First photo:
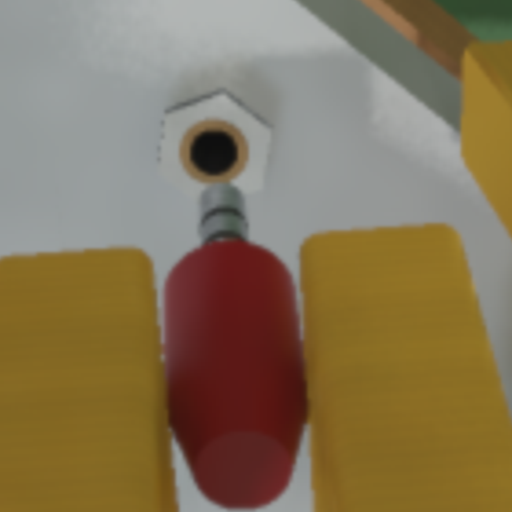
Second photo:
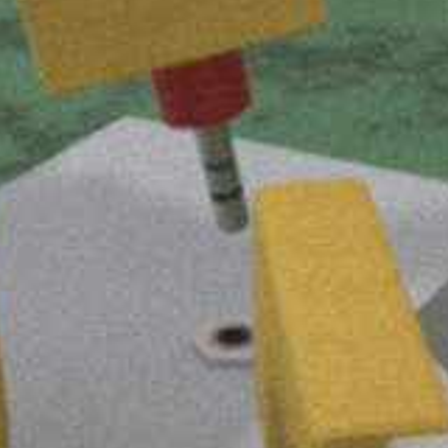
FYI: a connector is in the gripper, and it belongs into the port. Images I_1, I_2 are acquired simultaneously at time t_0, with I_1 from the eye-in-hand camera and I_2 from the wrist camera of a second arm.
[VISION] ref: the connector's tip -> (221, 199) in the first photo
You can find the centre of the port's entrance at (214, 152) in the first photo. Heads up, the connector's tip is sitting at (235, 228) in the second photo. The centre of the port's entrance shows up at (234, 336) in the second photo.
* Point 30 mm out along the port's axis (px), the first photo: (209, 297)
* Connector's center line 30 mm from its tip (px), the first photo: (240, 432)
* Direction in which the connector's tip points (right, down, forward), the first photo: [-0.09, -0.55, 0.83]
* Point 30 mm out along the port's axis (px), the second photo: (215, 76)
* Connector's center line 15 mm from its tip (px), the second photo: (204, 98)
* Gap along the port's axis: 13.5 mm
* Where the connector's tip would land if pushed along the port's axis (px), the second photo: (242, 339)
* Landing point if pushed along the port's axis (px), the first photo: (222, 141)

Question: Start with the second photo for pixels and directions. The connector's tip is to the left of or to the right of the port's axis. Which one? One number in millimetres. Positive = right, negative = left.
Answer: 0.9

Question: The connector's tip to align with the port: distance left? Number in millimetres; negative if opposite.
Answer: 0.9

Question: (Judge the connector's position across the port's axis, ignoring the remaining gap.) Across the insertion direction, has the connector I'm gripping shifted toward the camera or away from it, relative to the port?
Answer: It has shifted toward the camera.

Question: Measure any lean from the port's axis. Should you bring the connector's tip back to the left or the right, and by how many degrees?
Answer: The left, 8°

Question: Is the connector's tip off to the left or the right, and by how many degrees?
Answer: The right, 8°

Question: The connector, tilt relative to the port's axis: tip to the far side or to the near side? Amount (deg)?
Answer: Far side, 3°

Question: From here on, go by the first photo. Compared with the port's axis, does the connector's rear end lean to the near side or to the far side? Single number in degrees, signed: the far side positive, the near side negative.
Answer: 8

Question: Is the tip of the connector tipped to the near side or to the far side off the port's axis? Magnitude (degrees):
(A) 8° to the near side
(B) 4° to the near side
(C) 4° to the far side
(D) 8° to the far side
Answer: A
